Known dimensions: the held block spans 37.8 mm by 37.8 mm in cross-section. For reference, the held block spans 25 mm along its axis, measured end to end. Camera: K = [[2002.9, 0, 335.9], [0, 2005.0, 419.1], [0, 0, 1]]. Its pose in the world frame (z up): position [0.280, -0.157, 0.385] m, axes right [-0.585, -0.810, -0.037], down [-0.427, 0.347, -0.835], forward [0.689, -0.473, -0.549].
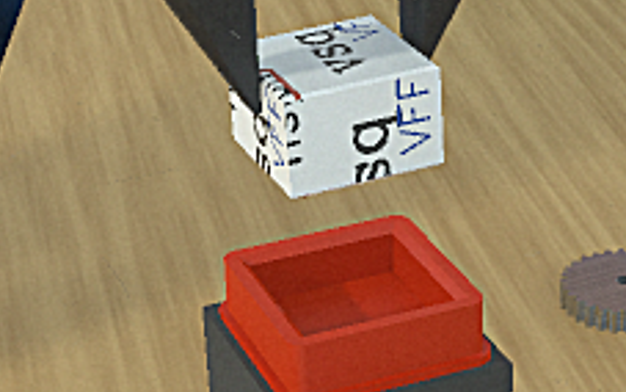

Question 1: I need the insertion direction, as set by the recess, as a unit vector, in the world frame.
[0.00, 0.00, -1.00]
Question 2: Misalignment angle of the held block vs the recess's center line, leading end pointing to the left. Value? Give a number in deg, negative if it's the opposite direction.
-2
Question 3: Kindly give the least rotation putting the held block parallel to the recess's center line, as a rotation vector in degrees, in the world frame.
[0, -2, 0]
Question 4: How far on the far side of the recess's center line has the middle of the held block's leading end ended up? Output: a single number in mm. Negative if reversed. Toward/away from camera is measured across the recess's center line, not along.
-4
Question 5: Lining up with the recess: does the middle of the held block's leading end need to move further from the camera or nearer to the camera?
Further
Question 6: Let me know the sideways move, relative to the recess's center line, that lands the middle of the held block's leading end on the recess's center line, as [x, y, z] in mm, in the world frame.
[2.2, -4.1, 0.0]
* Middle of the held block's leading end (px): (337,153)
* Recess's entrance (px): (350,276)
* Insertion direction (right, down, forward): [0.04, 0.84, 0.55]
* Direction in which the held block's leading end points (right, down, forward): [0.06, 0.85, 0.53]
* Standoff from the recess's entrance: 36 mm
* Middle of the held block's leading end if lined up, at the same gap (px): (345,145)
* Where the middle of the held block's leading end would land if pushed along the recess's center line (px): (342,285)
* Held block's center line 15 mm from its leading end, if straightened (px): (334,94)
